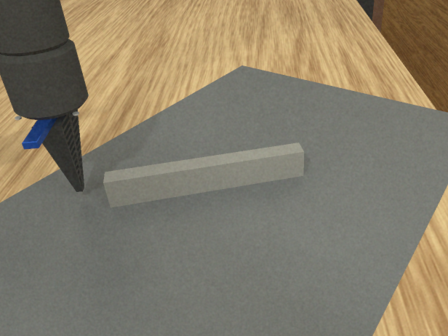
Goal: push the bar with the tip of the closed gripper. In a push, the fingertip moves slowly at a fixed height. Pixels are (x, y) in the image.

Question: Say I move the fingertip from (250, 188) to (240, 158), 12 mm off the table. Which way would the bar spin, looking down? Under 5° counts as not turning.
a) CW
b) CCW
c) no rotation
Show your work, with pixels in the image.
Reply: In the image, it goes mostly up.
The center of mass is at (208, 173).
The push's line passes right of the center of mass.
Pushing up, right of the center of mass, turns it counterclockwise.
Answer: b
